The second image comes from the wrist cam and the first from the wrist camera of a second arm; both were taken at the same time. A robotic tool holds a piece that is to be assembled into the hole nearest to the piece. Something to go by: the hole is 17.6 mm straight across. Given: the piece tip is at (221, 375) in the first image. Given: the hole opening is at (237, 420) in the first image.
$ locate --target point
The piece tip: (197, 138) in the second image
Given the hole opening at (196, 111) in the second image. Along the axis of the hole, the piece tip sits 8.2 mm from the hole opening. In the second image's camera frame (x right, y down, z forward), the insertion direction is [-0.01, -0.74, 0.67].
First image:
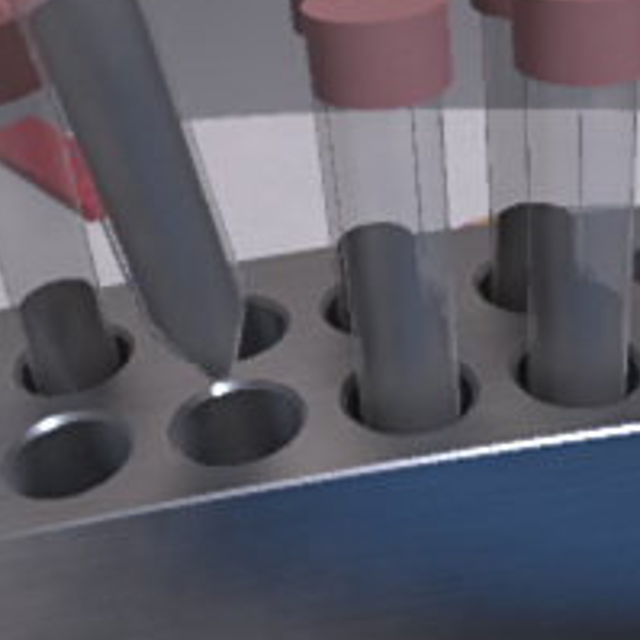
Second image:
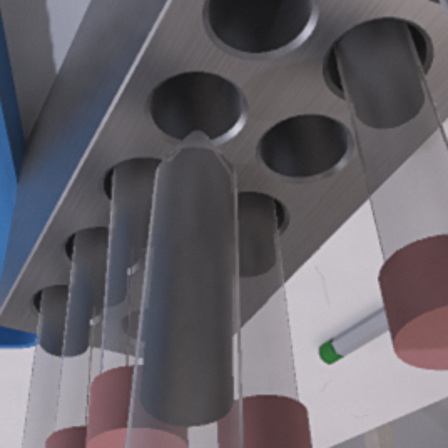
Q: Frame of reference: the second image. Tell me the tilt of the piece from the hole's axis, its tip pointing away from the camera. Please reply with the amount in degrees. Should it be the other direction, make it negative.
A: 9

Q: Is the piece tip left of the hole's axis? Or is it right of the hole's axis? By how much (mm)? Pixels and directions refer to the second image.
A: Right, 0.1 mm
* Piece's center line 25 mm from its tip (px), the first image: (165, 229)
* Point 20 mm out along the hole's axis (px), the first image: (212, 299)
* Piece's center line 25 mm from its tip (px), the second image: (193, 229)
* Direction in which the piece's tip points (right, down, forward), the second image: [0.04, -0.63, 0.77]
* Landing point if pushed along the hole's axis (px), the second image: (196, 108)
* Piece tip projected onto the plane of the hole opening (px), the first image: (231, 423)

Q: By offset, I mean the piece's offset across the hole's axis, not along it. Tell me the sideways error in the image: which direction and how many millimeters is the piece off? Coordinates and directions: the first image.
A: Left, 0.8 mm

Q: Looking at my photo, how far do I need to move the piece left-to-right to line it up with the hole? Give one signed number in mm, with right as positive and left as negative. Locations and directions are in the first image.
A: +0.8 mm

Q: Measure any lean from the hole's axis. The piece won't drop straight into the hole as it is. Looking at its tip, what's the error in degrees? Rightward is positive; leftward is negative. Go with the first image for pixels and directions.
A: +7°

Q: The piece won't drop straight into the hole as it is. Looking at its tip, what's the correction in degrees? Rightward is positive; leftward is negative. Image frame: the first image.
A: -7°
